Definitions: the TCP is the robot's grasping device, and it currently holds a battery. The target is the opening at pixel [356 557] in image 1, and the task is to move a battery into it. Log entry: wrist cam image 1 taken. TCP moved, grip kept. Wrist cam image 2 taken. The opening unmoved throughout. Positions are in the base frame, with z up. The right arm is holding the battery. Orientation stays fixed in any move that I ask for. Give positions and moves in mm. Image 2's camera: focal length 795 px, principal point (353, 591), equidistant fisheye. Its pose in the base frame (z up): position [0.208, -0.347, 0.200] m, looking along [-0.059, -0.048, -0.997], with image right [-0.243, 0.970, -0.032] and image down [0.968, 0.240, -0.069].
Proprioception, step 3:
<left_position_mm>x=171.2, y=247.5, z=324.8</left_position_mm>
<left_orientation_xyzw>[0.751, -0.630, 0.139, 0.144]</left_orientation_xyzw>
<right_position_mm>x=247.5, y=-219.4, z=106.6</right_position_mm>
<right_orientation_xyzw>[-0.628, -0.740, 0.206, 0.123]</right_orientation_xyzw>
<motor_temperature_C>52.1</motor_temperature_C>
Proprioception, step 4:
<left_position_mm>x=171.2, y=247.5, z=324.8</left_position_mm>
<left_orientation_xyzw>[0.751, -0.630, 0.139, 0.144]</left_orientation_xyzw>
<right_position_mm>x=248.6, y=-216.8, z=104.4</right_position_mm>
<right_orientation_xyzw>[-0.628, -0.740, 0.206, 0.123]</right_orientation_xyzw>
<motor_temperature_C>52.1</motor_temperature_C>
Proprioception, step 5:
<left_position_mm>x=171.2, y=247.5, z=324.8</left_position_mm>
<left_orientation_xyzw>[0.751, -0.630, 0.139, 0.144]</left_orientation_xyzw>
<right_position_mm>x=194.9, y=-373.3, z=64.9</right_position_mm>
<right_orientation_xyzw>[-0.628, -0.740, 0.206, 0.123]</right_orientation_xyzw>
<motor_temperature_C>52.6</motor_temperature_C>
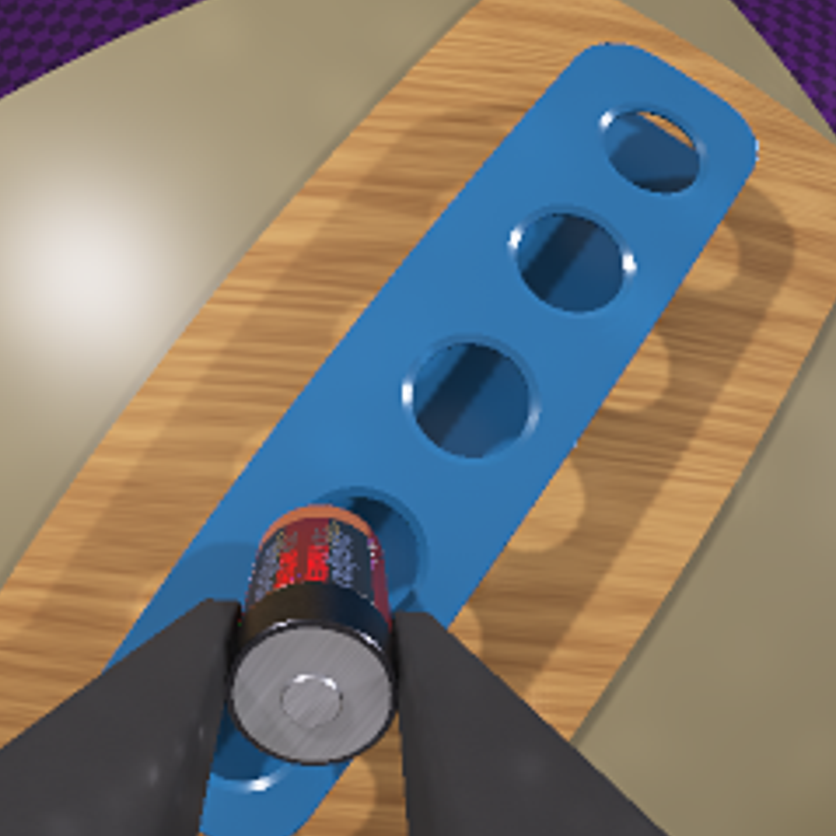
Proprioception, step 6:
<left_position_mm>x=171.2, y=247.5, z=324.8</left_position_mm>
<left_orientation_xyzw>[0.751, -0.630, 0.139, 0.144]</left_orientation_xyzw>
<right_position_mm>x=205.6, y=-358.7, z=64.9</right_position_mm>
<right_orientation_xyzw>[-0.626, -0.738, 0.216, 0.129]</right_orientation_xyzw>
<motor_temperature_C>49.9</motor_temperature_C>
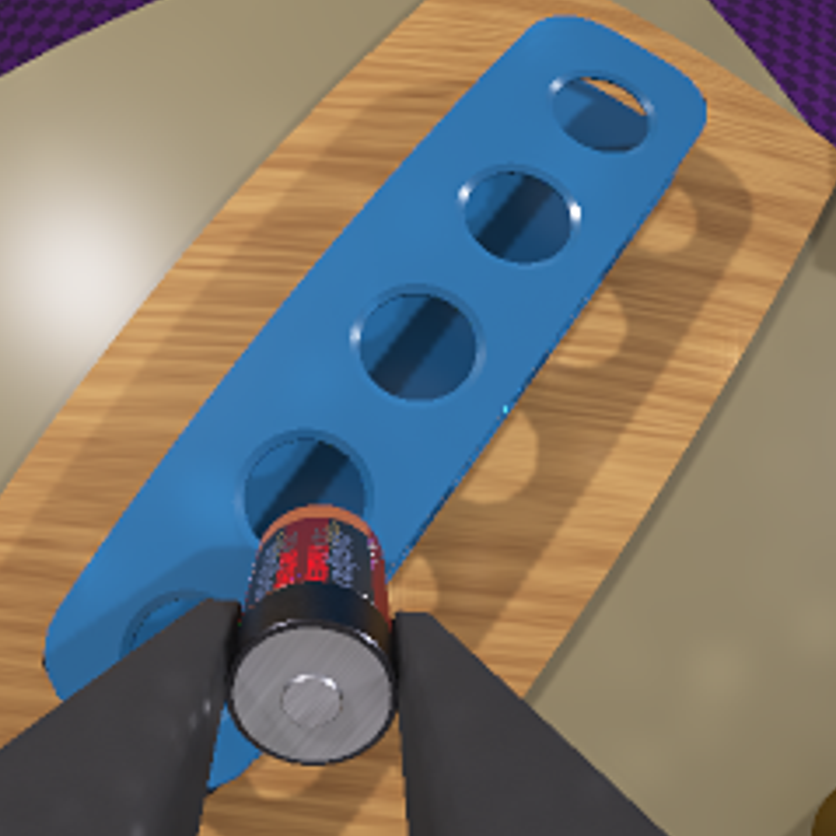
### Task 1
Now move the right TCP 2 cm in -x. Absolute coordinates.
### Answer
x=185.6, y=-358.7, z=64.9
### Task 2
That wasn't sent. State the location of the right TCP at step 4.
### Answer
x=248.6, y=-216.8, z=104.4
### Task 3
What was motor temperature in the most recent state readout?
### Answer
49.9 C
